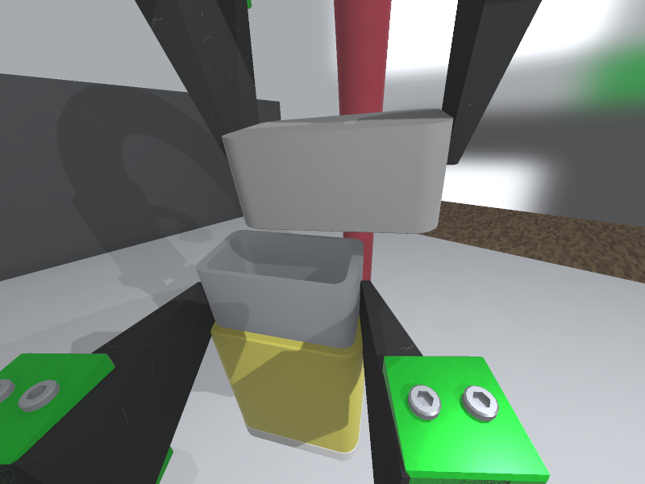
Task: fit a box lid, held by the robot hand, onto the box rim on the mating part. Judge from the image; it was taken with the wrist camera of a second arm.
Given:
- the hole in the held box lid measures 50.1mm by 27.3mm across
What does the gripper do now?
Tilt the box lid's back end 3° right, pivoting on its leading end. Shift the box lid 19.0 mm left and 4.0 mm towards the camera. Then slide it straight on.
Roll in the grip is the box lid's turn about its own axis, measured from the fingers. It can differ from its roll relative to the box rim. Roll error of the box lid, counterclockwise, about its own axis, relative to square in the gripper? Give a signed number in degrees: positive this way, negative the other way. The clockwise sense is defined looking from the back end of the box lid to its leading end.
0
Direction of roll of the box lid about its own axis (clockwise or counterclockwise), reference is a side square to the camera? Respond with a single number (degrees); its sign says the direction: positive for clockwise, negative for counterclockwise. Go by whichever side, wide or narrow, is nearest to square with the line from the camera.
12
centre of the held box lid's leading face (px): [340, 207]
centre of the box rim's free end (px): [283, 253]
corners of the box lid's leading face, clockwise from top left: [237, 228], [278, 190], [427, 189], [441, 235]
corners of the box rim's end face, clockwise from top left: [190, 270], [235, 229], [365, 239], [354, 290]
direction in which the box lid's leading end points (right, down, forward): [0.10, 0.86, 0.51]
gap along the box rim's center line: 12.8 mm
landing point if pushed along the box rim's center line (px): [340, 242]
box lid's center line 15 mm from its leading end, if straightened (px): [339, 158]
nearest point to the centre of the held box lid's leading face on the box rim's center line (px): [277, 217]
